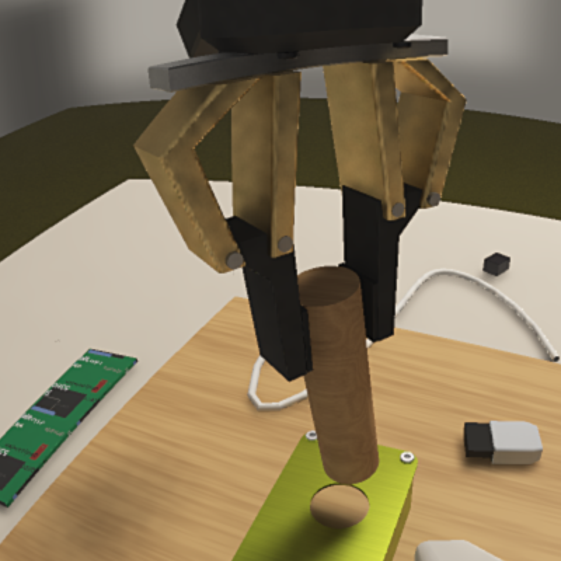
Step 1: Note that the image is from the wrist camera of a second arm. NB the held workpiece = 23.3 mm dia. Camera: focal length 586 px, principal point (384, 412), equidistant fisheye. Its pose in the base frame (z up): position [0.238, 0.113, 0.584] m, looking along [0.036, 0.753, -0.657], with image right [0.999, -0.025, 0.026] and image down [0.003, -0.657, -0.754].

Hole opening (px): (339, 504)
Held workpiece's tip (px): (351, 462)
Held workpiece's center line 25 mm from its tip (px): (344, 420)
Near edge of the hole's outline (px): (340, 528)
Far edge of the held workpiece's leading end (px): (350, 441)
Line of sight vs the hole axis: 40°
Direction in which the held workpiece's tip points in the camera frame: [0.06, 0.70, 0.71]
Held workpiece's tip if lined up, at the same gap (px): (337, 464)
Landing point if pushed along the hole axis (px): (351, 502)
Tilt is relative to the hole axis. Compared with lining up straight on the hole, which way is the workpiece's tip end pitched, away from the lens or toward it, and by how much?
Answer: Away from the lens, 4°
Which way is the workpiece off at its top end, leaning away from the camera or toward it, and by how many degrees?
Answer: Toward the camera, 4°
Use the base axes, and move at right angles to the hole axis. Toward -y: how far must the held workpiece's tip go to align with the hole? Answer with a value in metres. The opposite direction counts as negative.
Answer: 0.002
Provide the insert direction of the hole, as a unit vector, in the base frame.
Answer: [0.00, 0.00, -1.00]
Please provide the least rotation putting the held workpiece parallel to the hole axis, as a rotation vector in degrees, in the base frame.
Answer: [-4, 5, 0]
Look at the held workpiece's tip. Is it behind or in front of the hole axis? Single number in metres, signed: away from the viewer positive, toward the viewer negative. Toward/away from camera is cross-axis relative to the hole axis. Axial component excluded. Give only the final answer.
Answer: 0.001
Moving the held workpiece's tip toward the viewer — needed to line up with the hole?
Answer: Yes
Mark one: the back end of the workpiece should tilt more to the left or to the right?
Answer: right
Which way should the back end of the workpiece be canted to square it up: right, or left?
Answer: It should be canted right.
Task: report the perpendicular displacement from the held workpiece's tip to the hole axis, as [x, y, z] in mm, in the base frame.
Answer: [-5.5, -1.7, 0.0]
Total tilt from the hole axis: 7°
